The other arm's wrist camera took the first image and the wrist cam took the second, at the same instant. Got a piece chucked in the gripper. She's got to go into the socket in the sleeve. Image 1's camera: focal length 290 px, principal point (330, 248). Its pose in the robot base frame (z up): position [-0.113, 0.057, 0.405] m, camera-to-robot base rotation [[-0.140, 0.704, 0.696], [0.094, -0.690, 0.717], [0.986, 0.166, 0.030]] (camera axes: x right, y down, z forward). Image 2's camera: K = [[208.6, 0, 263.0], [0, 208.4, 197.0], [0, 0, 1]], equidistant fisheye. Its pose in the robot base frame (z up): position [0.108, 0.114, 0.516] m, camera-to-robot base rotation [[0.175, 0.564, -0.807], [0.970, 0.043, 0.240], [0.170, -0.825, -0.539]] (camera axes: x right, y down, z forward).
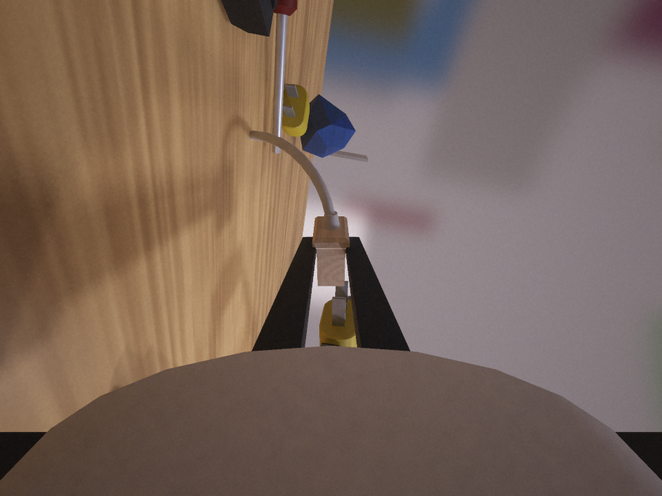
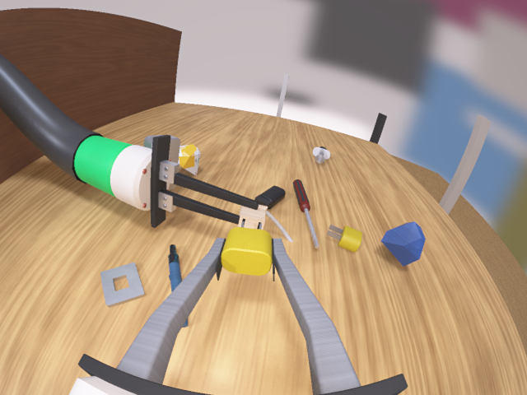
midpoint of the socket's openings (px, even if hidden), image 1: (330, 272)
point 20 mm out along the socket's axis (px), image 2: (249, 239)
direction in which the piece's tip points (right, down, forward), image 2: [0.03, -0.40, 0.92]
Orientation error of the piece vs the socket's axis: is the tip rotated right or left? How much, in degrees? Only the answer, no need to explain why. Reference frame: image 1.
0°
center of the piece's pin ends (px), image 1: (340, 288)
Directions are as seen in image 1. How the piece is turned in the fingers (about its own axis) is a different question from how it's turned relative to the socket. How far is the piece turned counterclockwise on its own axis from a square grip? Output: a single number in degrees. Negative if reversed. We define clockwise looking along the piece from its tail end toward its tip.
-6
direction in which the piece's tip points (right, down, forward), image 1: [0.00, -0.86, -0.51]
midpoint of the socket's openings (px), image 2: (251, 224)
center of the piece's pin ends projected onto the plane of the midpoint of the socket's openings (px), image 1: (340, 272)
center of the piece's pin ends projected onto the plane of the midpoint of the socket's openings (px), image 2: (252, 219)
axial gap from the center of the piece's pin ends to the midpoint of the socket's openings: 9.5 mm
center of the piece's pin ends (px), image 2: (251, 225)
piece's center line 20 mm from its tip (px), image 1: (339, 319)
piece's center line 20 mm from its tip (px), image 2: (249, 241)
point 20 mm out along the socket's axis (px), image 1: (330, 305)
